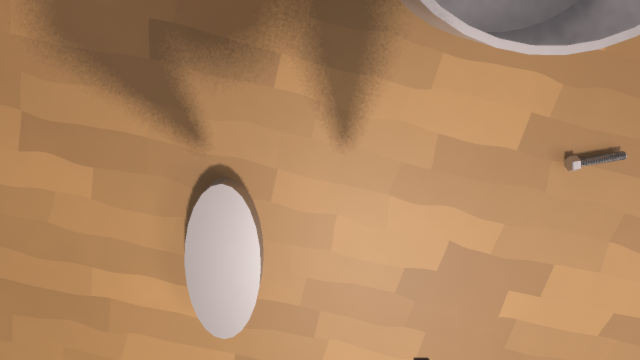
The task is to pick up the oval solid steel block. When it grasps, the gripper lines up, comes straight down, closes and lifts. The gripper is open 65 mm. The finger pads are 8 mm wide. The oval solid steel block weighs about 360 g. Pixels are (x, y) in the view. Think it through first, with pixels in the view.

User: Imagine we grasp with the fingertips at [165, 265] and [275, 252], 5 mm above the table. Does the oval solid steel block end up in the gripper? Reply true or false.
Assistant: Way in: clear.
The fingers overlap it by 9 mm from their tips.
Width at the pads: 43 mm
Once gripped, the pads press on it about 5° from head-on.
Weight: about 360 g
Center of mass: [225, 259], 1 mm horizontally from the middle of where it's gripped
The pads can hold that.
Answer: true
